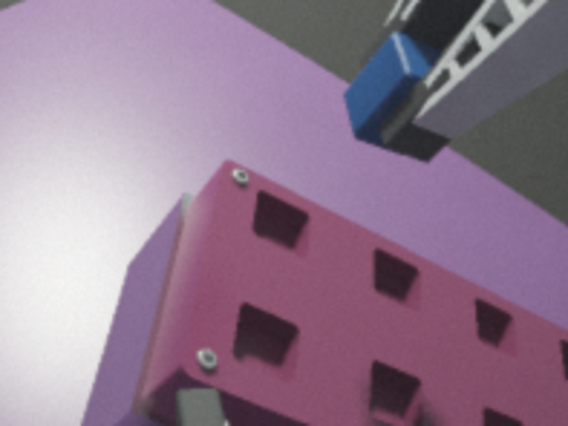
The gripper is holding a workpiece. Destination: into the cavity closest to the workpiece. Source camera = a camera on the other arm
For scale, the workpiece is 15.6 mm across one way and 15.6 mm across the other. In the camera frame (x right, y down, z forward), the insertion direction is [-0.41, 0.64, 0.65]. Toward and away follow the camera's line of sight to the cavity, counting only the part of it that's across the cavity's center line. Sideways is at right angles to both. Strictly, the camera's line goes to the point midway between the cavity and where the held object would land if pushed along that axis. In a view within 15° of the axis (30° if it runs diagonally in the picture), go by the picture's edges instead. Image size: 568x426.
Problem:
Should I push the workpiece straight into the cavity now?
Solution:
Not yet. Turn the workpiece 13° clockwise, as seen from its tail end. Then guide it straight in.

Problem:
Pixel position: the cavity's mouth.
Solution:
[282, 223]

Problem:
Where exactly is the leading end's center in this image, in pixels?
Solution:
[372, 125]

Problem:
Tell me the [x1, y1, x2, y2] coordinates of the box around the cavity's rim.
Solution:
[251, 187, 310, 260]

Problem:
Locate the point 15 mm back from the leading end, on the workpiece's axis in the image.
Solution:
[409, 83]

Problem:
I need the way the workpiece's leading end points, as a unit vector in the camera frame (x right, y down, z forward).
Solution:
[-0.40, 0.65, 0.65]

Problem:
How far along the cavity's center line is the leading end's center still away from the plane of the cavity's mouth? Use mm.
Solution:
41.1 mm

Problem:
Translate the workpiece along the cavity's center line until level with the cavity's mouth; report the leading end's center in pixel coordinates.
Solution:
[282, 223]

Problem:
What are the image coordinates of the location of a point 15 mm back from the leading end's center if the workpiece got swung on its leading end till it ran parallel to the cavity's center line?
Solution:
[409, 83]
